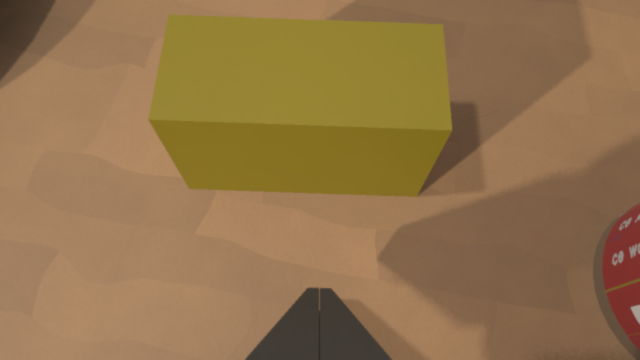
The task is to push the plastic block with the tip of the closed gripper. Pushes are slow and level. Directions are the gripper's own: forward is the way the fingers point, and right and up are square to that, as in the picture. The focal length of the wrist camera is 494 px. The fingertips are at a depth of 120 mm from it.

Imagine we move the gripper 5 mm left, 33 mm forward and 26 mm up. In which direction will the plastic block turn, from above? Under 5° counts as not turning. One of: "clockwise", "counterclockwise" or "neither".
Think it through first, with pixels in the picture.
The push goes from [319, 295] to [304, 142].
In the picture, it goes mostly up.
The center of mass is at [304, 114]. Projected to the push's height, it's at [304, 124].
The push's line passes through the center of mass.
Pushing up, through the center of mass, slides it with almost no turn.
Answer: neither
